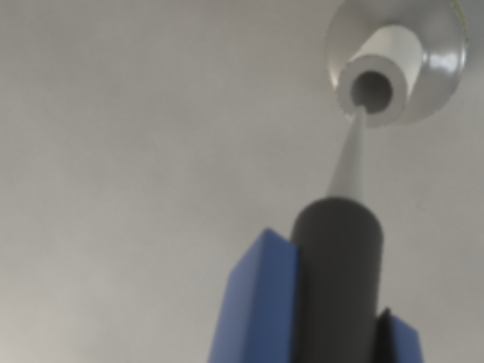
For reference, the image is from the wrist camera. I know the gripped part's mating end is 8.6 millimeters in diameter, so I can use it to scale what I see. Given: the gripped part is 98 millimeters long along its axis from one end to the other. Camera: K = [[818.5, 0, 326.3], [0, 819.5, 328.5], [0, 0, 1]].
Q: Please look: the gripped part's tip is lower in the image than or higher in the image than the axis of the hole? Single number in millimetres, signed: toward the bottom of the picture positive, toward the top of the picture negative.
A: -0.1
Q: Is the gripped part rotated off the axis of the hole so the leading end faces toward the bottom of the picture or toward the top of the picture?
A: Up
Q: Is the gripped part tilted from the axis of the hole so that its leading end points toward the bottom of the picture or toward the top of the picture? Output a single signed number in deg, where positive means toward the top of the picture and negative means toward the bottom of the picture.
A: +10
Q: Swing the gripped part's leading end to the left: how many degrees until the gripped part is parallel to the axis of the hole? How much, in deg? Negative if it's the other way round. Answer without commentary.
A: -3
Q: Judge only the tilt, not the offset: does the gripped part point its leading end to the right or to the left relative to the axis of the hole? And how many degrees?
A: Left, 3°
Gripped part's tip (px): (361, 109)
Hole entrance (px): (371, 92)
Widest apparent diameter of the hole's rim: 44 px
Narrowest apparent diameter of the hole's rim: 42 px
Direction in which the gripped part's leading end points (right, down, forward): [0.10, -0.60, 0.80]
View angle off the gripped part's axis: 22°
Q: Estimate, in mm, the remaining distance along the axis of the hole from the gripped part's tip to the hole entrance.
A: Unclear when looking along the axis: probably 1 to 21 mm. A side view would settle it.
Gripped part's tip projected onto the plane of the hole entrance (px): (371, 92)
